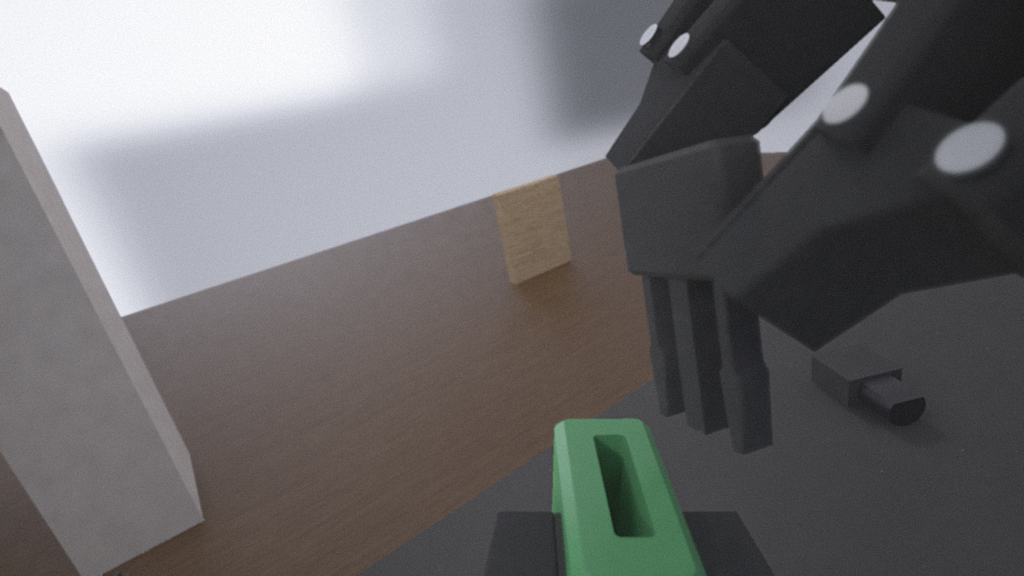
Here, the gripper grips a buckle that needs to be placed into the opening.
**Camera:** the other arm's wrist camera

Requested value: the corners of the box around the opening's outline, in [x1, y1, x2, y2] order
[592, 434, 656, 537]
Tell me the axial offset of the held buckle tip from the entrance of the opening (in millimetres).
9 mm
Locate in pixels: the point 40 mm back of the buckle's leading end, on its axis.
[680, 187]
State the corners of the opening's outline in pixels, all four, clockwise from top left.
[592, 434], [625, 434], [656, 537], [614, 537]
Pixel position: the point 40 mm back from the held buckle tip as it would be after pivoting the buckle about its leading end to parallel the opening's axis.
[749, 188]
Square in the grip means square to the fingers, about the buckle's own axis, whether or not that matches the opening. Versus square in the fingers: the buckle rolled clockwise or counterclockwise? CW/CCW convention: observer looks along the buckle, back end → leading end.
counterclockwise
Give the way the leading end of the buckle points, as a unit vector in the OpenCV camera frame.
[0.16, 0.98, 0.11]
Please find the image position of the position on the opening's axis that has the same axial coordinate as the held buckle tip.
[624, 436]
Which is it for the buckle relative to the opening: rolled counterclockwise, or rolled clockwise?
counterclockwise
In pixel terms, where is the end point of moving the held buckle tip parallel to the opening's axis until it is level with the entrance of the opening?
[703, 470]
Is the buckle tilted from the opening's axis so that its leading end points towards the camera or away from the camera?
towards
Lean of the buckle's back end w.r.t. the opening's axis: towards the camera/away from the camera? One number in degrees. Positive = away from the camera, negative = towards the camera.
+12
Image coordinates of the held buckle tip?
[710, 427]
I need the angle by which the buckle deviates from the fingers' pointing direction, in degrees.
48°
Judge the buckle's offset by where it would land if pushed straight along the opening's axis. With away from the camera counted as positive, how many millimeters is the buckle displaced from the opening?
7 mm
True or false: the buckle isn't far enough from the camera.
False
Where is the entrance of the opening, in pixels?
[620, 479]
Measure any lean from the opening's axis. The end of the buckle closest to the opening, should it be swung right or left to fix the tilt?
It should be swung left.
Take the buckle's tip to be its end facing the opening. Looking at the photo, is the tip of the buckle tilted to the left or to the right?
To the right.
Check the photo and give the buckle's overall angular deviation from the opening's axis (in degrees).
18°
